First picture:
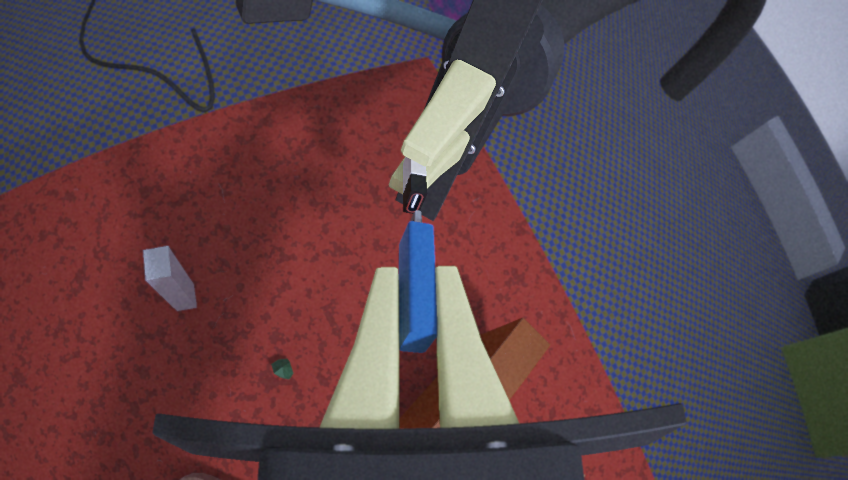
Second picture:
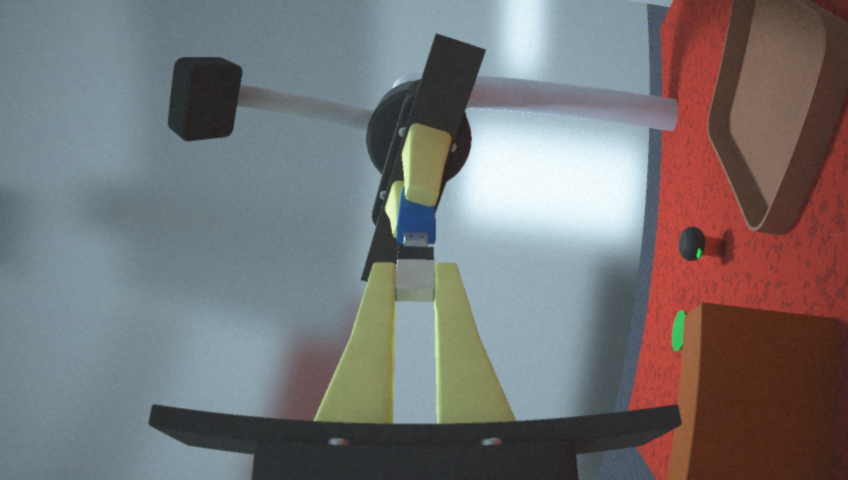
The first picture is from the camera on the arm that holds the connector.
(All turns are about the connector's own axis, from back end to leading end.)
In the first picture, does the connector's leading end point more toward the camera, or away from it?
away
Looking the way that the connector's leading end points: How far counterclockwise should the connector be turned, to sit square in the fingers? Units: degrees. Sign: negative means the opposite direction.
16.4
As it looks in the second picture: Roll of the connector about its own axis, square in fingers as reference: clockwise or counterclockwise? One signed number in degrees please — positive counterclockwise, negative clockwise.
16.4
